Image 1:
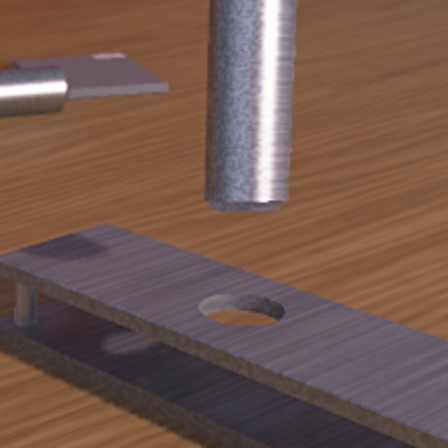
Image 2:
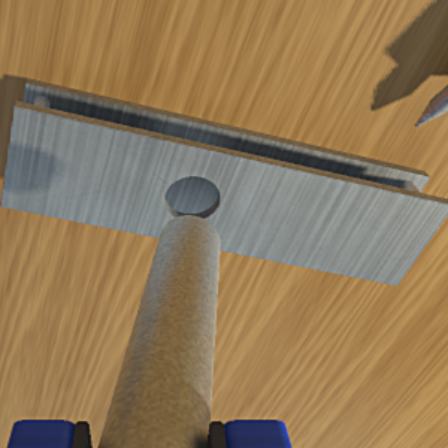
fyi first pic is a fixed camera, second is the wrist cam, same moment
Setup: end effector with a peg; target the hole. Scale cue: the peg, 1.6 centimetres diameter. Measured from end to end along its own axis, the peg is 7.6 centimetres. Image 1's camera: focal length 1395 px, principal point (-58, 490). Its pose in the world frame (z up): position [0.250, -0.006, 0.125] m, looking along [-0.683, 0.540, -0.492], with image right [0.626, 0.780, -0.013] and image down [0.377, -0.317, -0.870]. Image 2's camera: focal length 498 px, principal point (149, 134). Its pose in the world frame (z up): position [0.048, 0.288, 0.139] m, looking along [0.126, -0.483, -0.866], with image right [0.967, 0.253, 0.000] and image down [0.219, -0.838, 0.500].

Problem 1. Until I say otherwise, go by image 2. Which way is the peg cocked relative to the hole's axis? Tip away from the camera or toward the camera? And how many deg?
14 degrees away
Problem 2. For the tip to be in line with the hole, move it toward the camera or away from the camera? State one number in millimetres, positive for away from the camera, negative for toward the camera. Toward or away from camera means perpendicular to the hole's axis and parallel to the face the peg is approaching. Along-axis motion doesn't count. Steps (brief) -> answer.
Image 2: tip at (190, 239), hole at (192, 199)
Image 1: tip at (245, 210), hole at (241, 309)
Let g be the gap along the axis, d the offset away from image 2's camera, and s the offset to the right in image 2
s ≈ -1.8 mm
In image 2 it looks 10.3 mm out along the axis: 0.61 g + 0.79 d + 0.01 s = 10.3
In image 1 it looks 19.1 mm out along the axis: 0.93 g - 0.35 d - 0.1 s = 19.1
Solving: g = 19.6 mm, d = -2.1 mm
Answer: 2.1
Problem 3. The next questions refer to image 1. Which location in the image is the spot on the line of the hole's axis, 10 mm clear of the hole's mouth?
(246, 261)
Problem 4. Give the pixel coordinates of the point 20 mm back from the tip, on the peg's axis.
(249, 103)
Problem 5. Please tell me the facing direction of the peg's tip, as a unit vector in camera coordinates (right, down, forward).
[0.02, 0.97, 0.24]
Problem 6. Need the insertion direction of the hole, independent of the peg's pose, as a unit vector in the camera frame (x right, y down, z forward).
[0.01, 0.87, 0.49]
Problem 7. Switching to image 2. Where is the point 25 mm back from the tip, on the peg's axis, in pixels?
(180, 295)
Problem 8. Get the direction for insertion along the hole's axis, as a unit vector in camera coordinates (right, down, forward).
[0.00, -0.50, 0.87]
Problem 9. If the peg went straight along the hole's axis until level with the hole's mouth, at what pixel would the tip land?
(185, 194)
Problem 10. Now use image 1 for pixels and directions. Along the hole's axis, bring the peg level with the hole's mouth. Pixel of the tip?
(236, 304)
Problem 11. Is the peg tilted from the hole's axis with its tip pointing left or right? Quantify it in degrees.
4 degrees right
